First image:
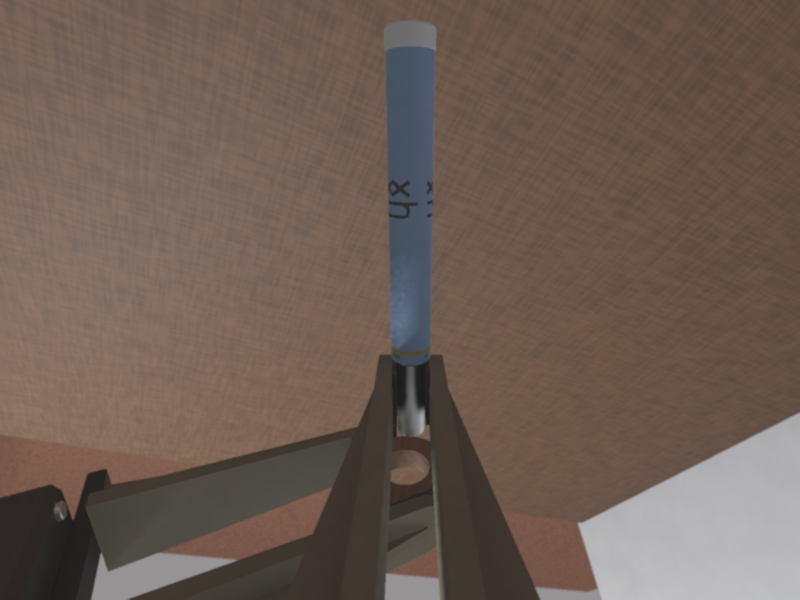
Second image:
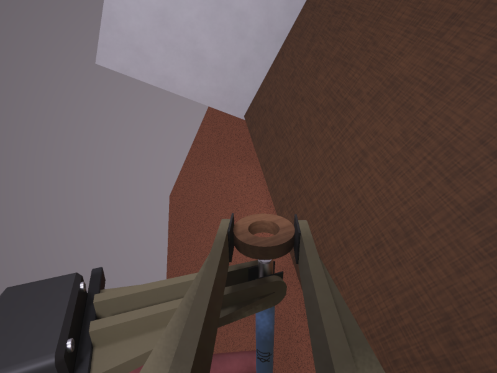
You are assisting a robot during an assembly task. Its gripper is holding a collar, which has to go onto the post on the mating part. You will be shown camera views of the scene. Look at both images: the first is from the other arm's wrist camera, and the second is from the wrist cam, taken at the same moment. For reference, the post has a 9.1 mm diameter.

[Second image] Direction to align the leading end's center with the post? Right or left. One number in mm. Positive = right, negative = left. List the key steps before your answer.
Leading end at (263, 241), post at (265, 257)
Gap along the axis ≈ 13.7 mm
Pushed straight on, it lands at (263, 261)
Its miss has a component of 2.0 px left
Scale that way ≈ 1.75 px/mm
Offset = 2.0 / 1.75 = 1.1 mm
Answer: 1.1

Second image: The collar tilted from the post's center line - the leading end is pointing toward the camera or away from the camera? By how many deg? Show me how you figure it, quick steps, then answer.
Leading end at (263, 241)
10 mm back along its center line: (263, 225)
If it were straight, that would be at (263, 225)
The difference has a component of 0.1 px away from the camera
At about 0.99 px/mm, that's 0.1 / 0.99 = 0.1 mm
Its tail end leans asin(0.1 / 10) = 1° that way, so its leading end points toward the camera
Answer: Toward, 1°

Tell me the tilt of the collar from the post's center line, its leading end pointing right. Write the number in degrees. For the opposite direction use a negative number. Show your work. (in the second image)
Leading end at (263, 241)
10 mm back along its center line: (263, 225)
If it were straight, that would be at (263, 225)
The difference has a component of 0.1 px left
At about 1.88 px/mm, that's 0.1 / 1.88 = 0.1 mm
Its tail end leans asin(0.1 / 10) = 1° that way, so its leading end points right
Answer: 1

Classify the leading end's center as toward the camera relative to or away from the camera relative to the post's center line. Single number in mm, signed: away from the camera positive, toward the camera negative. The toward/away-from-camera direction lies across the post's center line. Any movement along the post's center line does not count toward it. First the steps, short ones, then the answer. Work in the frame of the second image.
The second image: leading end at (263, 241), post at (265, 257)
The first image: leading end at (405, 466), post at (411, 429)
Let g be the gap along the axis, d the offset away from the second image's camera, and s the offset to the right in the second image
s ≈ -1.1 mm
In the second image it looks 9.0 mm out along the axis: 0.78 g + 0.62 d = 9.0
In the first image it looks 12.2 mm out along the axis: 0.79 g - 0.28 d - 0.55 s = 12.2
Solving: g = 13.7 mm, d = -2.7 mm
Answer: -2.7

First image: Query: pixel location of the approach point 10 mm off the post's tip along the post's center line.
(411, 453)

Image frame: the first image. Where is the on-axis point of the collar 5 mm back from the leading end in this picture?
(405, 477)

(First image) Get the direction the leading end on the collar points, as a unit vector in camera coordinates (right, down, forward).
[-0.02, -0.94, -0.35]

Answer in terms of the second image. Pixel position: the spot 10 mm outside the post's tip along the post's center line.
(265, 243)

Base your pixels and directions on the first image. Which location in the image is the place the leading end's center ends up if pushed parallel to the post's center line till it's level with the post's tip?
(404, 433)

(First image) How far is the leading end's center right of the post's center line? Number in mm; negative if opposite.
-2.1

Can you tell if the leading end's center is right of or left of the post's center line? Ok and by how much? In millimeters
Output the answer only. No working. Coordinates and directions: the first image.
Left, 2.1 mm
